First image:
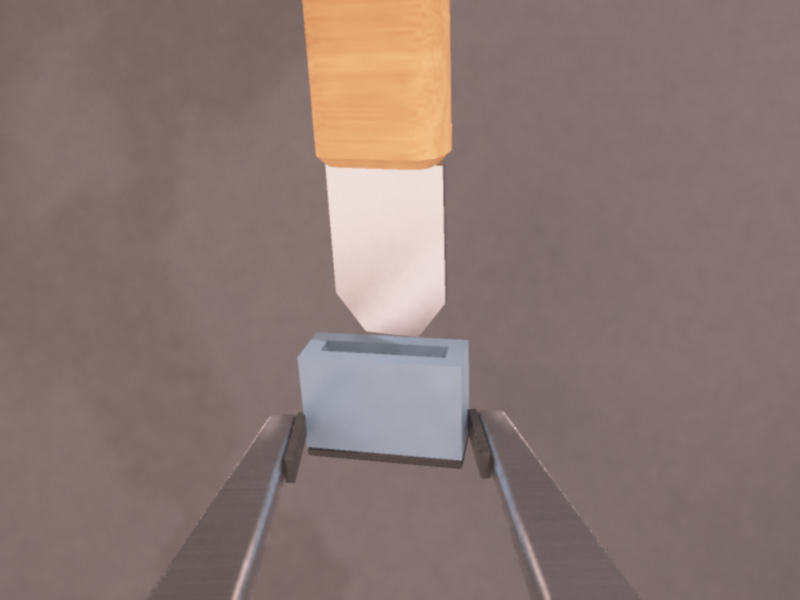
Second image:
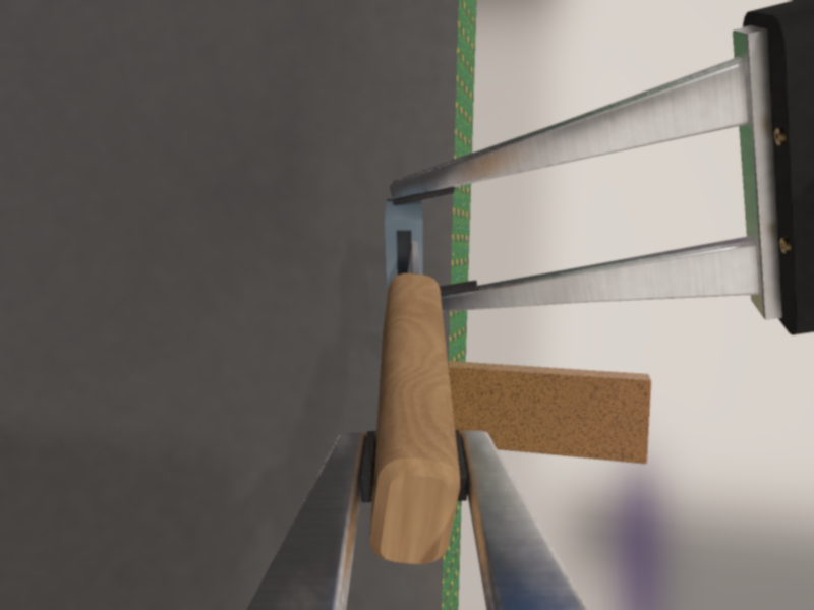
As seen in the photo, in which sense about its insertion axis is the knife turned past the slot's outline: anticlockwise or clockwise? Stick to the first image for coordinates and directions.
clockwise

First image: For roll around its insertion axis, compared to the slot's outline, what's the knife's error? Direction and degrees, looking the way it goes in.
Clockwise 8°

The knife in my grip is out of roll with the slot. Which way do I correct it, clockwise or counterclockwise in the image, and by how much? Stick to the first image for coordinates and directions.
Counterclockwise, by 8°.

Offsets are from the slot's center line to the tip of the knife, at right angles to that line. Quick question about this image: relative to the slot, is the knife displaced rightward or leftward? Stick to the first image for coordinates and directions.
It's displaced rightward.

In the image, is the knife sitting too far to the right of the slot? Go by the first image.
Yes

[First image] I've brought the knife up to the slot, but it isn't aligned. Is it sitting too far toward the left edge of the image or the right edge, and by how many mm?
The right edge, 1.8 mm

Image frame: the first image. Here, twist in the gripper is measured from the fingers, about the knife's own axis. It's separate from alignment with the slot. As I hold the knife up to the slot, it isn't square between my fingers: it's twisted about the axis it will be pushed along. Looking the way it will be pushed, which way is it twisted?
Clockwise

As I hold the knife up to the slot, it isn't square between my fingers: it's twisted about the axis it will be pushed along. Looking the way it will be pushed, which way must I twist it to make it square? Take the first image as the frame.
Counterclockwise

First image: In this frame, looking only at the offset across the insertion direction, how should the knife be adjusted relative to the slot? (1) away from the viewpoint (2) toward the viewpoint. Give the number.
1
